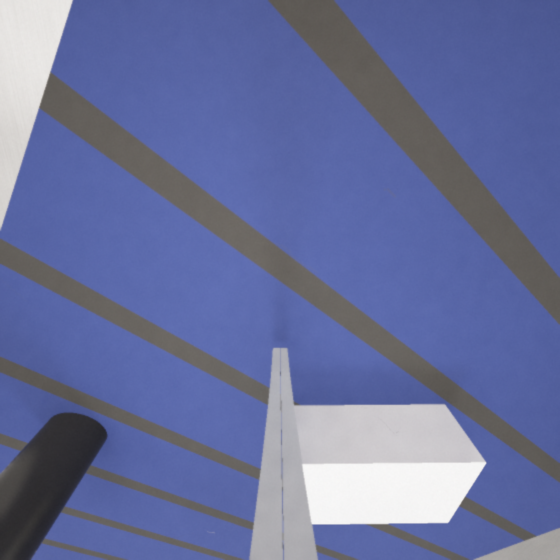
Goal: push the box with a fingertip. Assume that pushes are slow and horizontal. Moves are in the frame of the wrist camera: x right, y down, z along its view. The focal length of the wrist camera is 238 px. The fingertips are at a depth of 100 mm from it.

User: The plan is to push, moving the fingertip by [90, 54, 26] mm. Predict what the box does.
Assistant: It slides, and turns clockwise by about 20° (seen from above).

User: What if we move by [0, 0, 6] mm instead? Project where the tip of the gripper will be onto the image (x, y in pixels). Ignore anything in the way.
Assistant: [280, 351]
